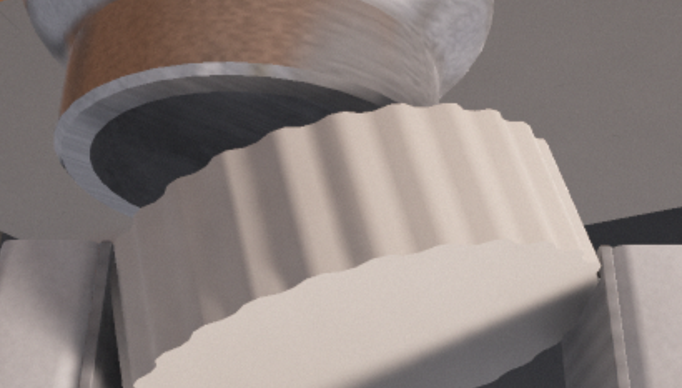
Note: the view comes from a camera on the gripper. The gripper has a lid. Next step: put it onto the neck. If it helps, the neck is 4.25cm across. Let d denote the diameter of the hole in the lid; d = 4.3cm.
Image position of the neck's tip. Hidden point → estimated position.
[250, 172]
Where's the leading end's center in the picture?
[339, 237]
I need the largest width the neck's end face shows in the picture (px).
373 px
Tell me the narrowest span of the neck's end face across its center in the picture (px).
165 px
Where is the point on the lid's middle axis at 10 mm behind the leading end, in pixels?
[363, 324]
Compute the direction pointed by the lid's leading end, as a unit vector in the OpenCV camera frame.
[-0.26, -0.81, 0.53]
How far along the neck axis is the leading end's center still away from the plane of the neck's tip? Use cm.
0.81 cm
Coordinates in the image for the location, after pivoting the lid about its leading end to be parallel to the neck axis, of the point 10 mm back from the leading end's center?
[337, 329]
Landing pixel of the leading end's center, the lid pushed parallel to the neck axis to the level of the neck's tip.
[340, 168]
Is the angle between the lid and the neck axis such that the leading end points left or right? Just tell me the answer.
left
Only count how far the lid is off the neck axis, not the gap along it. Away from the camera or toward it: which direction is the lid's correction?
Away from the camera.
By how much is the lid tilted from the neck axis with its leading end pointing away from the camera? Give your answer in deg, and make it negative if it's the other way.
4.7
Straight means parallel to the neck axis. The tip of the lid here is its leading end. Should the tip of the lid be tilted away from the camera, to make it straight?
No
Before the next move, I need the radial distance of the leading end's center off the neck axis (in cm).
1.01 cm
